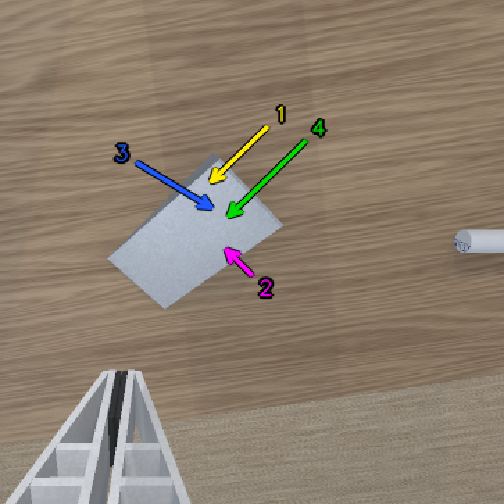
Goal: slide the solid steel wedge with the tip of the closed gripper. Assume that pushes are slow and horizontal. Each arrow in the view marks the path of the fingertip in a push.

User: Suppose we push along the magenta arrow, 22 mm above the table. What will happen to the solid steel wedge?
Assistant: It slides along with almost no turn.
